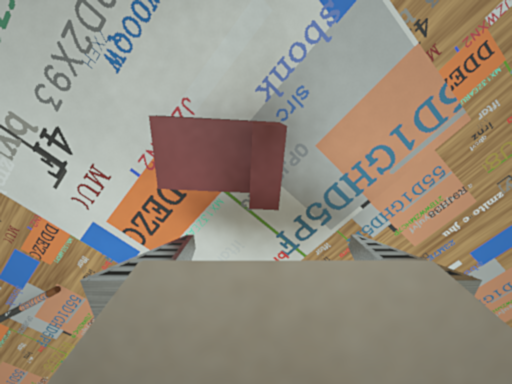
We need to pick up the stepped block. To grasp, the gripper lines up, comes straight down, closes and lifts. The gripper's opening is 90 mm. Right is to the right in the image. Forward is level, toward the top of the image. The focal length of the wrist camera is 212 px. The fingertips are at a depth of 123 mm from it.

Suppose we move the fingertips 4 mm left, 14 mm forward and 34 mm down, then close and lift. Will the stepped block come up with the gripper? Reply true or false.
true

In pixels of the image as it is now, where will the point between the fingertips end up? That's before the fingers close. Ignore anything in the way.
[263, 196]

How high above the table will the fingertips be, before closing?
24 mm

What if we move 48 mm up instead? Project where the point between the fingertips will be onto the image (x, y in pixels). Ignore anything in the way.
[282, 316]

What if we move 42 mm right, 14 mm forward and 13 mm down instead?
[339, 209]

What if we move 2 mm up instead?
[272, 242]

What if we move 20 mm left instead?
[237, 241]

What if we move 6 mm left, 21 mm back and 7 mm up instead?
[261, 278]

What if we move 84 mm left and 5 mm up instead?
[122, 246]

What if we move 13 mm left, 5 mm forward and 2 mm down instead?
[250, 232]
